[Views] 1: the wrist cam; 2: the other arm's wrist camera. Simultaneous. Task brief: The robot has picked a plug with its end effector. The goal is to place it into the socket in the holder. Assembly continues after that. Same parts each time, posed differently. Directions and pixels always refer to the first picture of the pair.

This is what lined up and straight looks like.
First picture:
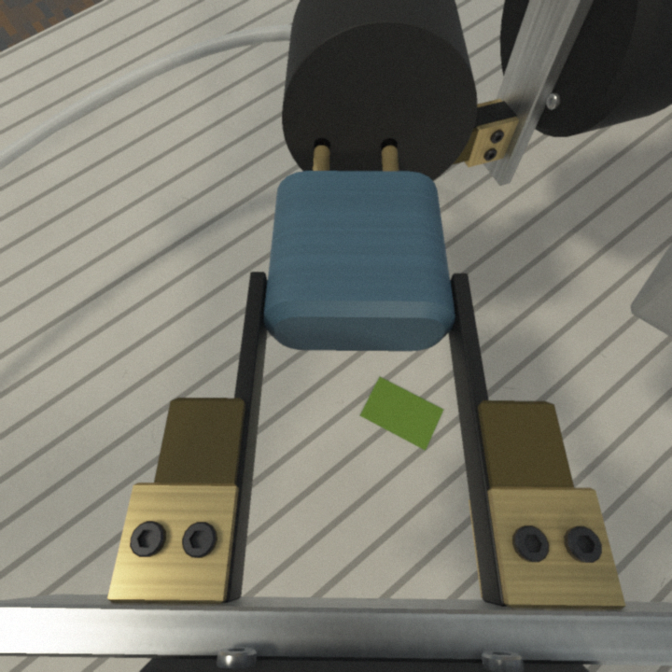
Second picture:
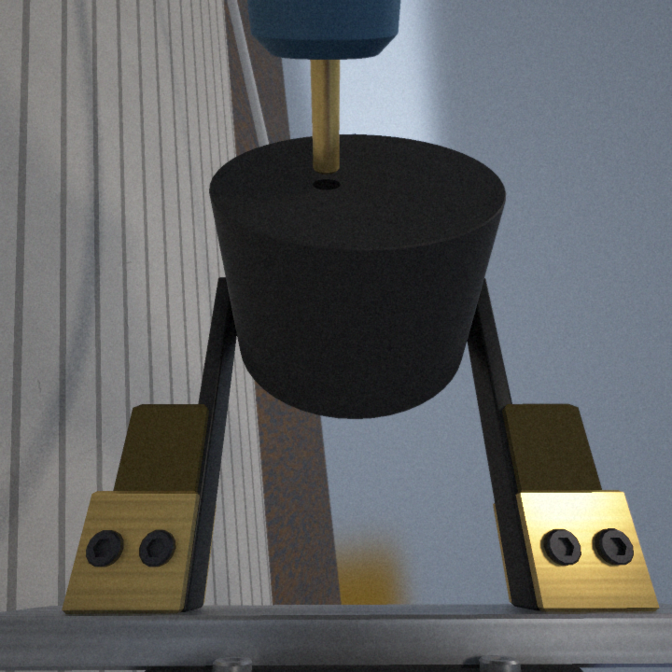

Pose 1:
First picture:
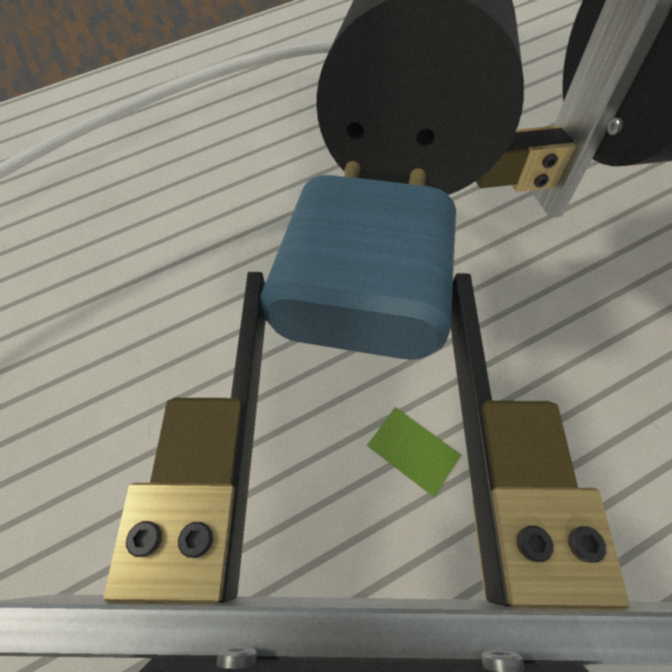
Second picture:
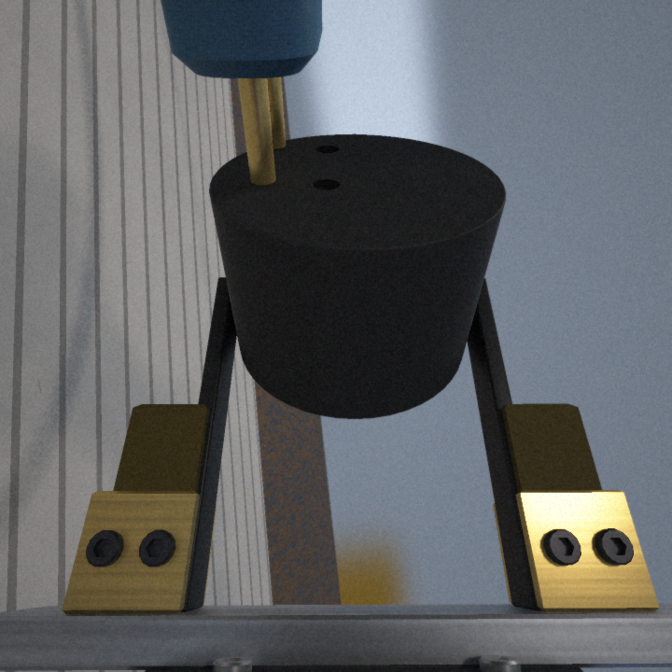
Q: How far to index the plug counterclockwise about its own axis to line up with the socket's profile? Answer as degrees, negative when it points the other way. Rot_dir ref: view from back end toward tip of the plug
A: 0
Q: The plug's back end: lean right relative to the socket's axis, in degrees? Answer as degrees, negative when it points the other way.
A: 0
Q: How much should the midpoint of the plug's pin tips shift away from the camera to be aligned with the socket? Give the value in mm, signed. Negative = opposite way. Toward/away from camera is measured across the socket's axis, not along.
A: -10.9
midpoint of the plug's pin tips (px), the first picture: (385, 170)
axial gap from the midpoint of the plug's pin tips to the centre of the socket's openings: 0.1 mm

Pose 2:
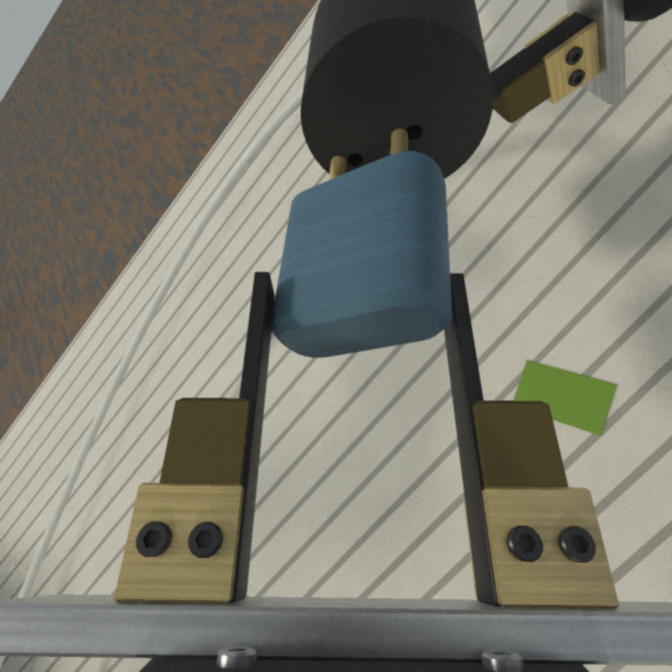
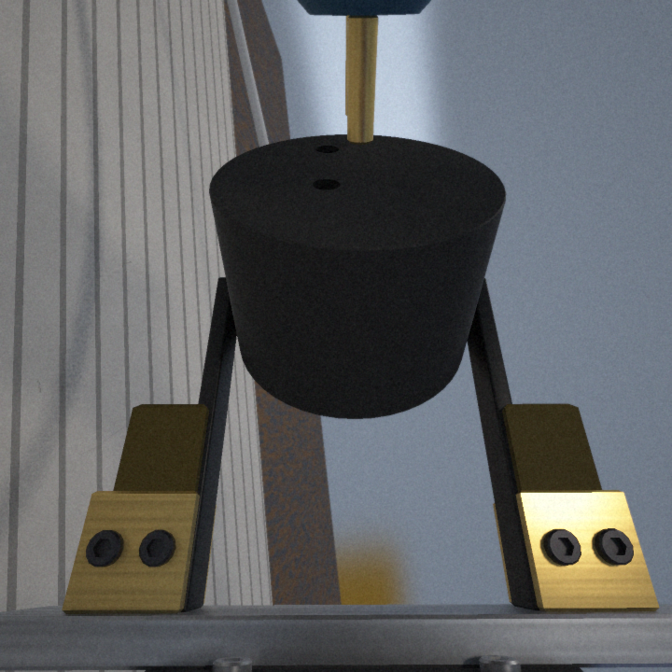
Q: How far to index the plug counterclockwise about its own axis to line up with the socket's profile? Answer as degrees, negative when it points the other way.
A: 0
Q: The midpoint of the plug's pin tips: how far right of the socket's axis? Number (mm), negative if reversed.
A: -4.5
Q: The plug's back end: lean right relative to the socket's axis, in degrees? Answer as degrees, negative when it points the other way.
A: -2
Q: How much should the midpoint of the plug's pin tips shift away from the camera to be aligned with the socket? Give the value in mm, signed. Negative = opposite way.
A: +4.2
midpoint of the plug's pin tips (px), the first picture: (367, 148)
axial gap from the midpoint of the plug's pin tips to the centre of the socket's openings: 6.0 mm

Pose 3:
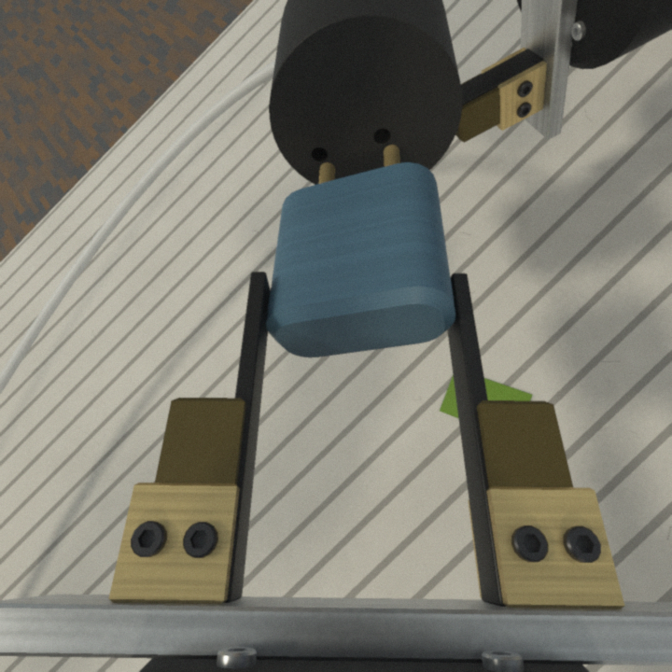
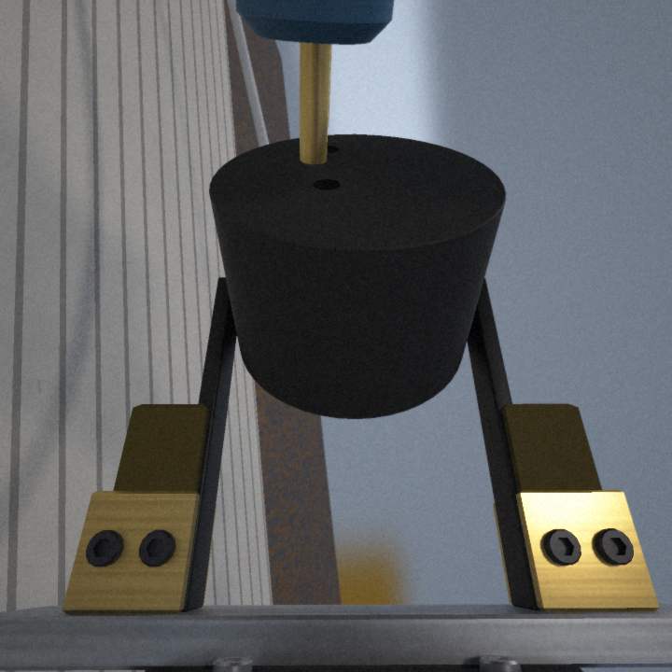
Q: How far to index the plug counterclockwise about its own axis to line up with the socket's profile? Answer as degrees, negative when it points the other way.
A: +1
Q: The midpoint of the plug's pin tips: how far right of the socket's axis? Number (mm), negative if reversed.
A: +2.5
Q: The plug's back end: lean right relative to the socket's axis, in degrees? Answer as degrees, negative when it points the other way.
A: -1
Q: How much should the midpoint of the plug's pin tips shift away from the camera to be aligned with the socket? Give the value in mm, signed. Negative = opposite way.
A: -1.3
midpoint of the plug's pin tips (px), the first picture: (358, 159)
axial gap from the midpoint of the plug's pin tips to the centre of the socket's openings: 4.4 mm
